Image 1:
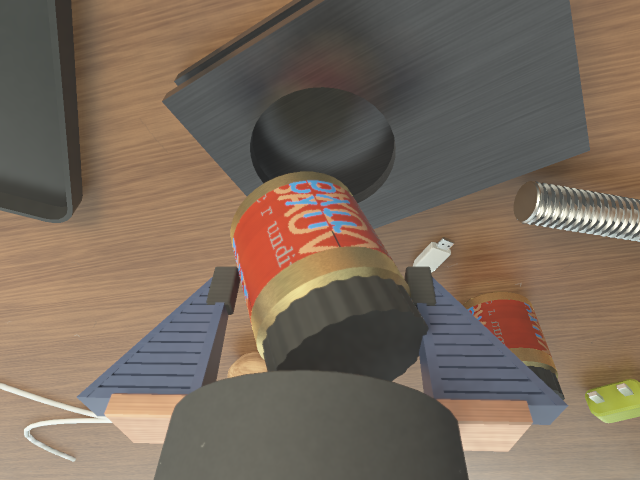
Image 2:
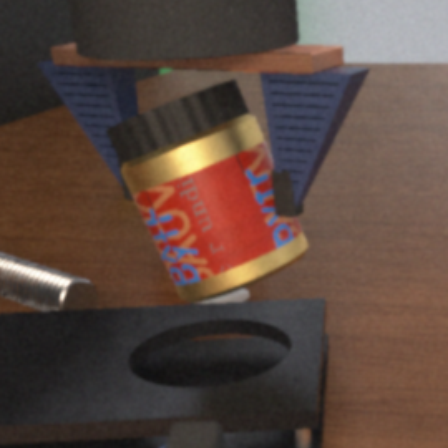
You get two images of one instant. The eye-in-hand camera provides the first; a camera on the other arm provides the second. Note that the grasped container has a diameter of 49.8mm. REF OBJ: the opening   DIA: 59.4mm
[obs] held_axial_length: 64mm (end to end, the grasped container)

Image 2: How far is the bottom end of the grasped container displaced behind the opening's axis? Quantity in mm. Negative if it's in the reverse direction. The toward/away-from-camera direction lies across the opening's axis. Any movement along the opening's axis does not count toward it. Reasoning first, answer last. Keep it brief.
Image 2: leading end at [246, 275], opening at [211, 350]
Image 1: leading end at [294, 223], opening at [322, 156]
Let g be the gap along the axis, d the offset away from image 2's camera, and s the offset to the right in image 2
s ≈ 16.2 mm
In image 2 it looks 25.3 mm out along the axis: 0.91 g + 0.41 d - 0.01 s = 25.3
In image 1 it looks -9.6 mm across the axis (right is positive): 0.67 d - 0.74 s = -9.6
Solving: g = 26.4 mm, d = 3.6 mm
Final answer: 3.6
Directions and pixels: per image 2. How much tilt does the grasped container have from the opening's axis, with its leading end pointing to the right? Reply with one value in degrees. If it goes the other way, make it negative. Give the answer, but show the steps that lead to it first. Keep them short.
Leading end at [246, 275]
50 mm back along its center line: [188, 143]
If it were straight, that would be at [231, 136]
The difference has a component of 43.3 px to the left
At about 2.97 px/mm, that's 43.3 / 2.97 = 14.6 mm
Its tail end leans asin(14.6 / 50) = 17° that way, so its leading end points to the right
Final answer: 17
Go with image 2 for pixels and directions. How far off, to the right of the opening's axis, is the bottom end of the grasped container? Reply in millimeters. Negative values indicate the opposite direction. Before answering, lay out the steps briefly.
Leading end at [246, 275], opening at [211, 350]
Gap along the axis ≈ 26.4 mm
Pushed straight in, it lands at [254, 341]
Its miss has a component of 44.1 px to the right
Scale that way ≈ 2.73 px/mm
Offset = 44.1 / 2.73 = 16.2 mm
Final answer: 16.2
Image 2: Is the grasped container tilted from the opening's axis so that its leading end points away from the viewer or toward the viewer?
toward
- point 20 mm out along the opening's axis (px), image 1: [320, 187]
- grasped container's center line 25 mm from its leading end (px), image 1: [313, 268]
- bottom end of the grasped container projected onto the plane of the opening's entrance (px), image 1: [298, 181]
